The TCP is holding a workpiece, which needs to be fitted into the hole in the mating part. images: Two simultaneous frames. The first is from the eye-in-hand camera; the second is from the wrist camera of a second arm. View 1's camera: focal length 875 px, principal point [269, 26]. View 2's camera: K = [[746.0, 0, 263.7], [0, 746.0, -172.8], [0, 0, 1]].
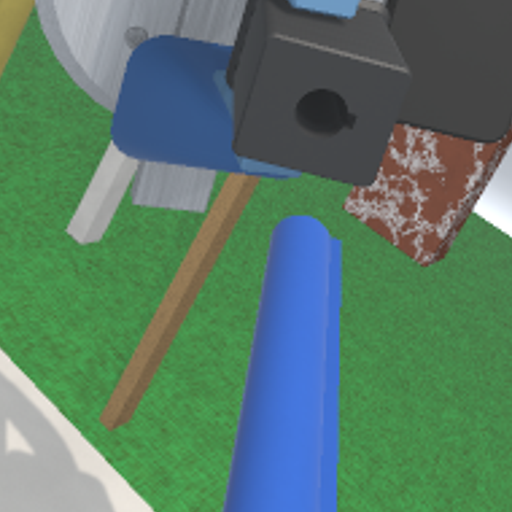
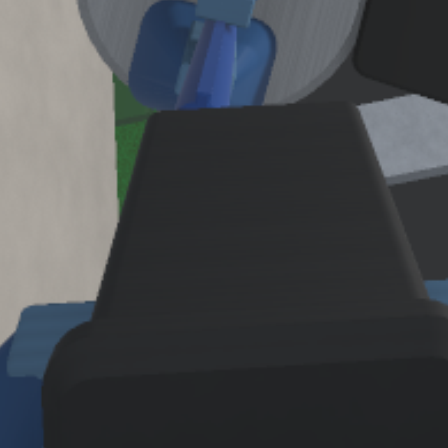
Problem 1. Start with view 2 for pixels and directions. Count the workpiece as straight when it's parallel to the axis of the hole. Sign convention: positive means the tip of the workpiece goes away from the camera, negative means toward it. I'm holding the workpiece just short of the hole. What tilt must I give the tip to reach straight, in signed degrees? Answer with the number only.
7.1
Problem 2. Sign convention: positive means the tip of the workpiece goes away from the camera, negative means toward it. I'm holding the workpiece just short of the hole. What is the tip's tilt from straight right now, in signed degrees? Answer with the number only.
-7.1
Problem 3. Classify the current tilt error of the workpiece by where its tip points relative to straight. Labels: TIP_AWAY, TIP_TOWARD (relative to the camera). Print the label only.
TIP_TOWARD
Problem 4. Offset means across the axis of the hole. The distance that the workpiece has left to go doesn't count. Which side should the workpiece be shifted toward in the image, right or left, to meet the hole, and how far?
Right, 6.8 mm
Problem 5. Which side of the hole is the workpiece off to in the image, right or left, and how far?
Left, 6.8 mm
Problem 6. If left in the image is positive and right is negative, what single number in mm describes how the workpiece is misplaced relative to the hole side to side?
+6.8 mm
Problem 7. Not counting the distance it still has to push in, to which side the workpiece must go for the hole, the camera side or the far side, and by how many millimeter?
To the camera side, 3.2 mm.
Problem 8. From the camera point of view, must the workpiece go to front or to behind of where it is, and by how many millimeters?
To front, 3.2 mm
